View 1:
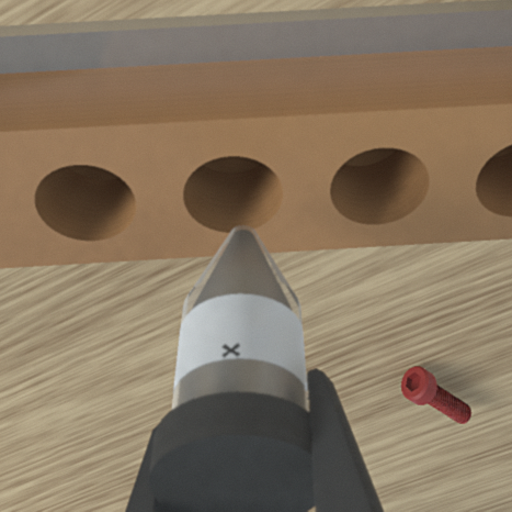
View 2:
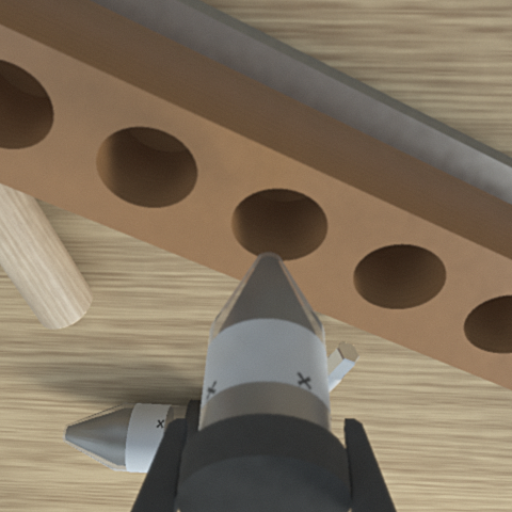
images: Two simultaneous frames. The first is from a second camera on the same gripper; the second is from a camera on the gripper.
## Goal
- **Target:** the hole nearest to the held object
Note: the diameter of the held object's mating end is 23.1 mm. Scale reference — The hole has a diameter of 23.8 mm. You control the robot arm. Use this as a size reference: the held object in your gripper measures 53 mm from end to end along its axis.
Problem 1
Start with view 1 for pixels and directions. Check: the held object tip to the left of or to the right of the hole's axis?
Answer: Right

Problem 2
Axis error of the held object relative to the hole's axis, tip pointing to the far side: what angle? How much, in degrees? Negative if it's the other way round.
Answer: -1

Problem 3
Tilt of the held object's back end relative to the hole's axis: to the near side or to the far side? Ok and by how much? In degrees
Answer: Far side, 1°

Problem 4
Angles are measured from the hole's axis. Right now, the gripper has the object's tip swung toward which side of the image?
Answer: Right
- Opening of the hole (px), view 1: [233, 195]
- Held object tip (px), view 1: [243, 234]
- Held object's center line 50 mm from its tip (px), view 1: [239, 465]
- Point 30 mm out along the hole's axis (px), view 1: [235, 295]
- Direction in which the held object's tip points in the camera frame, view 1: [0.00, -0.55, 0.84]
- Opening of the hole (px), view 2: [279, 226]
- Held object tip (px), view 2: [268, 261]
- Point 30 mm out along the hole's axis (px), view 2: [272, 325]
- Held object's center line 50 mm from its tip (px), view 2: [264, 485]
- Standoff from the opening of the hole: 13.1 mm
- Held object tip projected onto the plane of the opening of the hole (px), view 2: [271, 222]
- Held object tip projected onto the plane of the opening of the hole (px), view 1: [242, 195]
